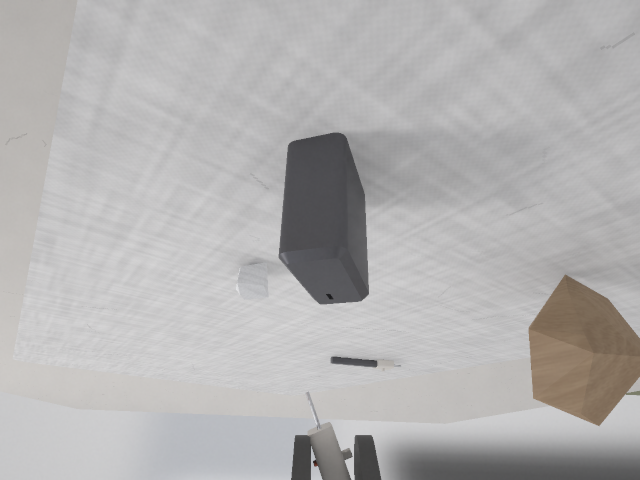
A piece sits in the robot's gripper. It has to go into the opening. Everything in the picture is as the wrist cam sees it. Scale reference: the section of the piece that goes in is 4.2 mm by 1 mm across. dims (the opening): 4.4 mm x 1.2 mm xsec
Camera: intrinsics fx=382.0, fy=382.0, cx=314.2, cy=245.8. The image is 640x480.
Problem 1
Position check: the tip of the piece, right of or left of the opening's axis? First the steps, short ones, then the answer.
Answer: Tip at [306, 392], opening at [329, 296]
Gap along the axis ≈ 23.3 mm
Pushed straight in, it lands at [310, 304]
Its miss has a component of 19.6 px left
Scale that way ≈ 3.63 px/mm
Offset = 19.6 / 3.63 = 5.4 mm
Final answer: left
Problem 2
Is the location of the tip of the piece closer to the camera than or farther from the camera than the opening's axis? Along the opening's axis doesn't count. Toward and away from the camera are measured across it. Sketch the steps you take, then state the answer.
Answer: Tip at [306, 392], opening at [329, 296]
Gap along the axis ≈ 23.3 mm
Pushed straight in, it lands at [310, 304]
Its miss has a component of 8.7 px farther from the camera
Scale that way ≈ 1.28 px/mm
Offset = 8.7 / 1.28 = 6.8 mm
Final answer: farther
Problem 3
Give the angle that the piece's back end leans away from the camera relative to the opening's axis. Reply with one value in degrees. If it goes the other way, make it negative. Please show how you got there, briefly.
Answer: If it were straight, the piece would be seen about 82° from end-on
It's seen about 91° from end-on
Its back end leans 91 - 82 = 9° farther from the camera, so its tip points closer to the camera
Final answer: 9
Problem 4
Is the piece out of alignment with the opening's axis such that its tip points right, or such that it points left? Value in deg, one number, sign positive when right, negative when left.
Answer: -22
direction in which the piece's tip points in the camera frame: [-0.35, -0.88, 0.32]
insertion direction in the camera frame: [0.03, -0.88, 0.48]
